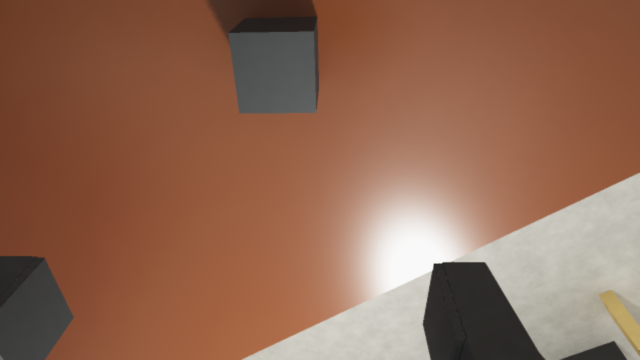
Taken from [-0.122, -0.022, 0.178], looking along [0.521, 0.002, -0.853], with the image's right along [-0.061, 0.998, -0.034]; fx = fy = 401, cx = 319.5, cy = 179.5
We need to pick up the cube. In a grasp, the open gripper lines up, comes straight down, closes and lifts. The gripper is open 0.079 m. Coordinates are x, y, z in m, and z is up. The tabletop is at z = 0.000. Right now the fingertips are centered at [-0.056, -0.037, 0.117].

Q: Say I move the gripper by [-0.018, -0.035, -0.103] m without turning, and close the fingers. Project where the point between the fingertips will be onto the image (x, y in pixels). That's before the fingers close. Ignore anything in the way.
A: [205, 64]

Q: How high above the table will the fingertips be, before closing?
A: 0.015 m

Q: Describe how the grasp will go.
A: A finger hits the cube on the way in.

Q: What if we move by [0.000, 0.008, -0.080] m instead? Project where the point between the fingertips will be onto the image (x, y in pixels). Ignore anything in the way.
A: [304, 135]

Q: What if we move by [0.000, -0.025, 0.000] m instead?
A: [125, 283]
